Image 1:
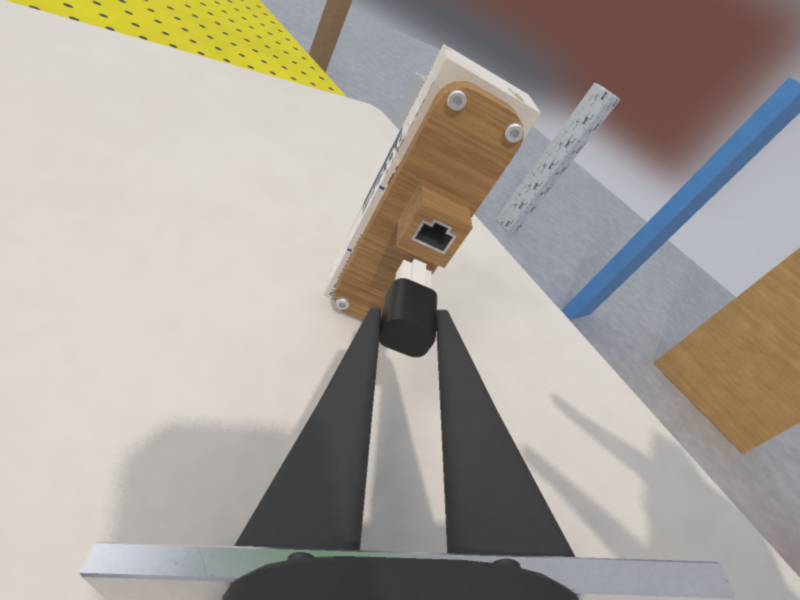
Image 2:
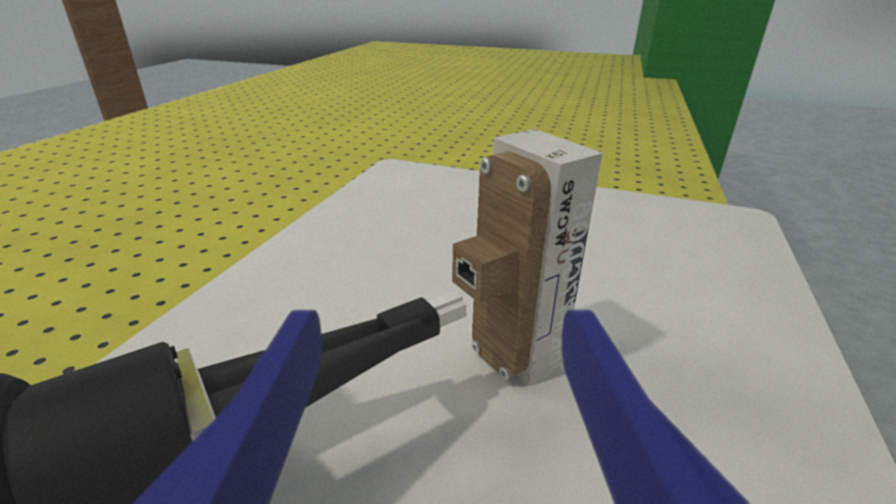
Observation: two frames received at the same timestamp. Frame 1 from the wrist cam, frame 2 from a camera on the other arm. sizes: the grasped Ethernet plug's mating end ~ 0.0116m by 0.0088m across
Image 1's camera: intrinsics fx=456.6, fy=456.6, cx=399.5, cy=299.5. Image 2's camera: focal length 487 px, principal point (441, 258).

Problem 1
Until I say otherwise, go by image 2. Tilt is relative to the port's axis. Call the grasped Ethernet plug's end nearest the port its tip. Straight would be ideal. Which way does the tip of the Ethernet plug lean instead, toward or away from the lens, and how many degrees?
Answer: Toward the lens, 3°
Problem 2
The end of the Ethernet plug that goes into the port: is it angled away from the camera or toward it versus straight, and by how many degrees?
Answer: Toward the camera, 3°
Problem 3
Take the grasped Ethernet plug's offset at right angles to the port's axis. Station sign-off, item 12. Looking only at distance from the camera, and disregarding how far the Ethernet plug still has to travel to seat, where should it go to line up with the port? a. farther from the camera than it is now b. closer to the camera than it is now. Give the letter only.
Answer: b
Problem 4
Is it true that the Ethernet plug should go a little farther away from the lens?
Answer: No
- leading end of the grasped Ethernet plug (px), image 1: (413, 271)
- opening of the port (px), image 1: (433, 237)
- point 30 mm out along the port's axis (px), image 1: (436, 287)
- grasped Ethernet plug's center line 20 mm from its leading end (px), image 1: (410, 305)
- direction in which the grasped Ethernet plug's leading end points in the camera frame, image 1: [0.09, -0.63, 0.77]
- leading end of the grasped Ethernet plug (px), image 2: (459, 303)
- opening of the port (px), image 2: (466, 273)
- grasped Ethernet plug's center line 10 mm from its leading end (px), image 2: (440, 311)
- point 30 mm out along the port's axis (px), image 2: (406, 296)
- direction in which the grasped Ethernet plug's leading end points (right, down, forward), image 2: [0.85, -0.29, 0.43]
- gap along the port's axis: 2.8 mm
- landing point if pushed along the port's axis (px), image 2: (464, 301)
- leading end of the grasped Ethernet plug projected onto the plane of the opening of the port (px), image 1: (414, 267)
